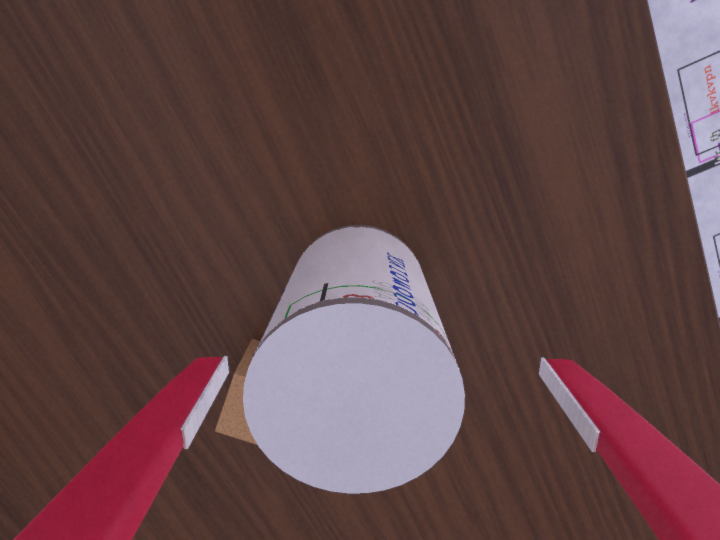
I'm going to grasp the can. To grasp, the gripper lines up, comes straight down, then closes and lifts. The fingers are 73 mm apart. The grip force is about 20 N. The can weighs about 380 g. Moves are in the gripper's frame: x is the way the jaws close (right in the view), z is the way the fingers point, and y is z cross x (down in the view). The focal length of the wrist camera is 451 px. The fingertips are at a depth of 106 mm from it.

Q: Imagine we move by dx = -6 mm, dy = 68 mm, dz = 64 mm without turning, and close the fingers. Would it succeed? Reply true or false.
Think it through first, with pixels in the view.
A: Open fingertips: (273, 429) and (448, 430)
Their height above the table: 81 mm
Way in: clear.
The fingers overlap it by 29 mm from their tips.
They meet a corner or a slope.
That's too steep for friction to hold.
Answer: false
